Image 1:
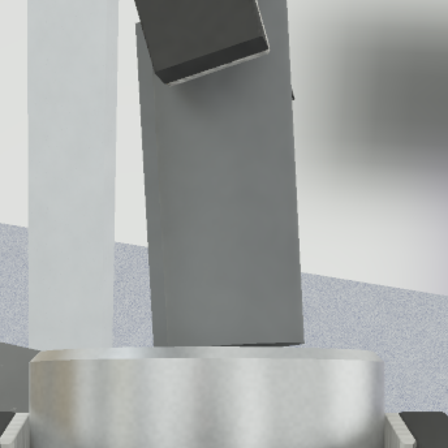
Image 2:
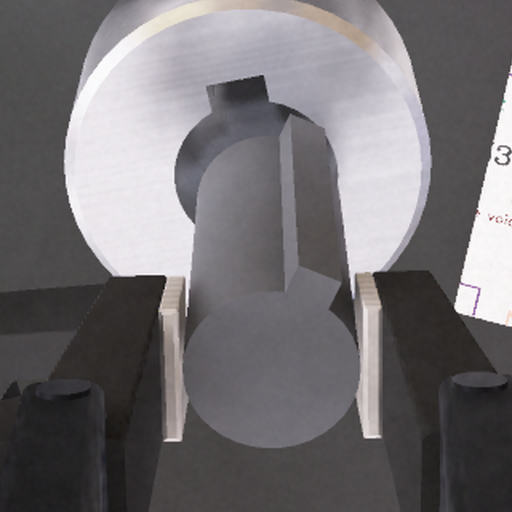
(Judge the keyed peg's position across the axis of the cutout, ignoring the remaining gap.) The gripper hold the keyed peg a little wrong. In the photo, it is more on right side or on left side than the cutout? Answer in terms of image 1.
Right side
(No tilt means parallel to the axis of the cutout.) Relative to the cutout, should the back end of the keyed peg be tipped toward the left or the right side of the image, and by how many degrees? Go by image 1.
Toward the right side, 3 degrees
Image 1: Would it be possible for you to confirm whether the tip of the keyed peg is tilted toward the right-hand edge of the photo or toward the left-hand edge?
It is tilted toward the right-hand edge.
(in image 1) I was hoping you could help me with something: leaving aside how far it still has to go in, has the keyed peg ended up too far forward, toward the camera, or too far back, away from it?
back
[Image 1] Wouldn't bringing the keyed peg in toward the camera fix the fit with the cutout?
Yes
